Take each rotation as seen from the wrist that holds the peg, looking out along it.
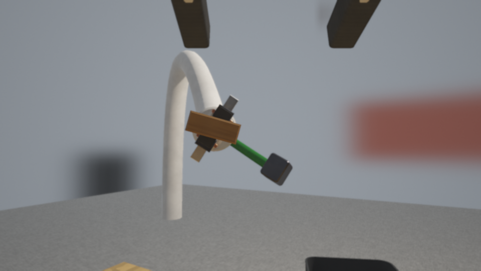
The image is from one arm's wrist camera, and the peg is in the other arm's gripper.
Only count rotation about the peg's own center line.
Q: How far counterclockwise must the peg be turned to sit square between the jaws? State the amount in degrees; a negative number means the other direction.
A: +17.0

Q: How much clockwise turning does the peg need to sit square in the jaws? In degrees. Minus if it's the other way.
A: -17.0
